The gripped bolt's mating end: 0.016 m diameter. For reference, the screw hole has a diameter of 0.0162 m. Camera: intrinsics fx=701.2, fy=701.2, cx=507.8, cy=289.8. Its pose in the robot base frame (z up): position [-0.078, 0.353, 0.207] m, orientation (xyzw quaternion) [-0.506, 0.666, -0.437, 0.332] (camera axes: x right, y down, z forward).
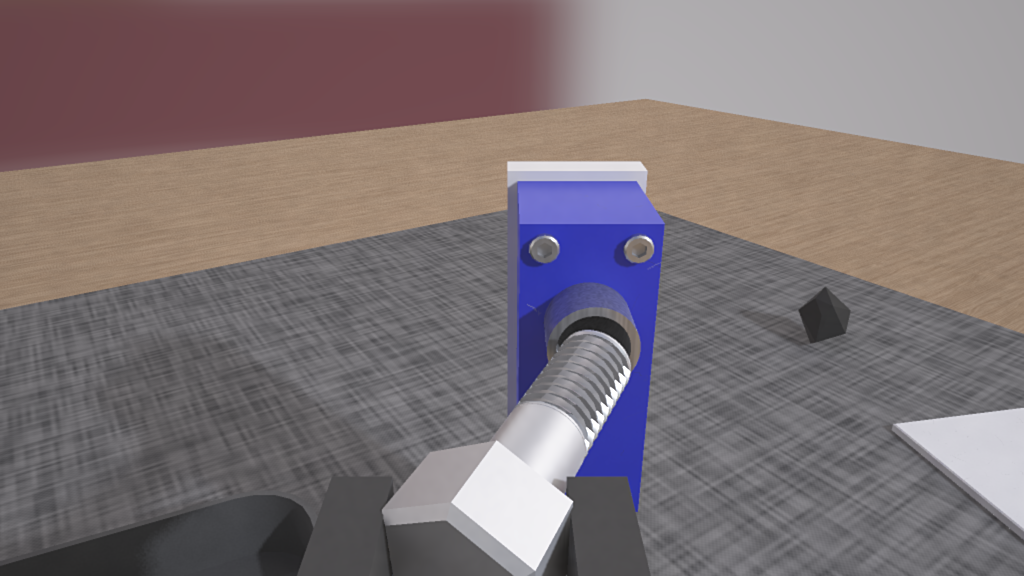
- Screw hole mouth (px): (593, 349)
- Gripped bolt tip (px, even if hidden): (596, 360)
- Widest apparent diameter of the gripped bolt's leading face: 70 px
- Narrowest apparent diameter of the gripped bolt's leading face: 53 px
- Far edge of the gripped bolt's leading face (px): (603, 389)
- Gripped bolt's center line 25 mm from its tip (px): (548, 434)
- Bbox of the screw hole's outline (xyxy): [556, 316, 631, 381]
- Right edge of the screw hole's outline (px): (630, 341)
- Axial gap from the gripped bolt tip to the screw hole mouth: 5 mm
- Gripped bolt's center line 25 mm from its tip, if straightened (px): (612, 430)
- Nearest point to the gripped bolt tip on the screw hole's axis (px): (596, 360)
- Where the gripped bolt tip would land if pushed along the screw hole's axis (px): (593, 349)

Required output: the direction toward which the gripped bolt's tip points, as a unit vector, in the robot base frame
[0.74, -0.67, 0.11]

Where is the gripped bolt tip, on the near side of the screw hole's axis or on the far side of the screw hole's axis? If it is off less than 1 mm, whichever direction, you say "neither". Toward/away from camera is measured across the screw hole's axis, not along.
neither

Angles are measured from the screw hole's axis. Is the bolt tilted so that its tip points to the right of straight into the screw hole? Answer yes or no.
yes

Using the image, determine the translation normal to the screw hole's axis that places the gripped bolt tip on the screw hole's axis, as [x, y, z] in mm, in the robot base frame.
[0.0, 0.0, 0.0]
